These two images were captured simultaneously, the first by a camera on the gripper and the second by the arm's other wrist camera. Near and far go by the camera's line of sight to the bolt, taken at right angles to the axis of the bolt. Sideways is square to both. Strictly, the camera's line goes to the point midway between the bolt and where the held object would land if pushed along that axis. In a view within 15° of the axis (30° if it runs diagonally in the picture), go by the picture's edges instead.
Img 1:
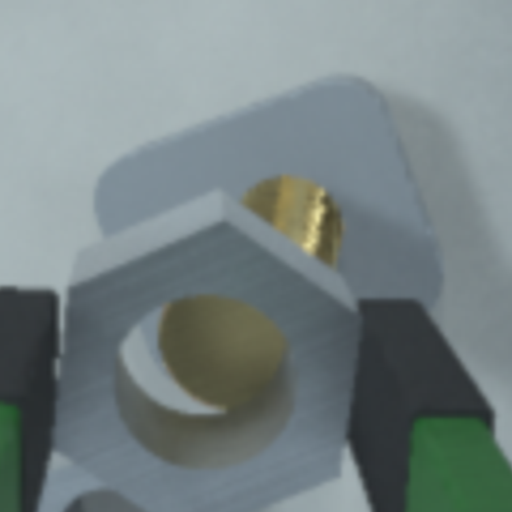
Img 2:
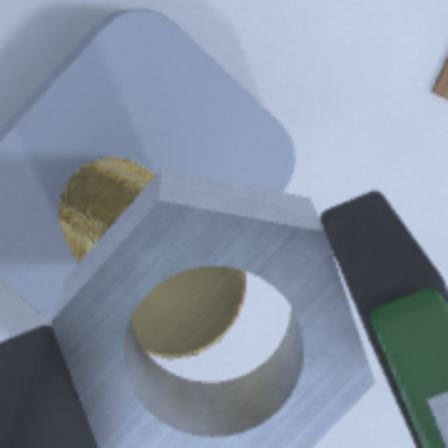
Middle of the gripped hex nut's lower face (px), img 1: (202, 336)
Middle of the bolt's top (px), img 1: (230, 341)
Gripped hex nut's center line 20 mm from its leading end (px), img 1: (205, 382)
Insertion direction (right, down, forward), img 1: [0.20, -0.20, 0.96]
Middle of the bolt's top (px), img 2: (175, 287)
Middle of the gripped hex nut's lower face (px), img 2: (210, 305)
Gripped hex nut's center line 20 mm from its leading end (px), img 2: (213, 351)
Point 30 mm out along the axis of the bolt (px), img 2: (215, 335)
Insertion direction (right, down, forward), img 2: [-0.18, -0.13, 0.98]
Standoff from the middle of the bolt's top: 7 mm
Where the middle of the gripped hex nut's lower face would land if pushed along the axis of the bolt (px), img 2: (200, 295)
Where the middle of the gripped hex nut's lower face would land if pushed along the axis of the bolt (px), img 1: (210, 321)
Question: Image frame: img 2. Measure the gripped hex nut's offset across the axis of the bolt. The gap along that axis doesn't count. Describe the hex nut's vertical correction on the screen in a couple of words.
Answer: Move it up
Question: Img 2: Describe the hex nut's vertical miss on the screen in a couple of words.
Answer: Too far down
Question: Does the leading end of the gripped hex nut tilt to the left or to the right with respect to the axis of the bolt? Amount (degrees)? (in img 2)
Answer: Right, 10°
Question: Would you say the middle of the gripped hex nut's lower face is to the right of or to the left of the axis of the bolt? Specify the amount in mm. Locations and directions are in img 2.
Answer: Right, 4 mm
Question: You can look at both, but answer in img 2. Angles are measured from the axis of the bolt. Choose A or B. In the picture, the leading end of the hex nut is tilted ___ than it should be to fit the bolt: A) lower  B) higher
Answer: B
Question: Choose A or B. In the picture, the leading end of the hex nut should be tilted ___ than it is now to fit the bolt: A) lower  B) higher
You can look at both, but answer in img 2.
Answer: A
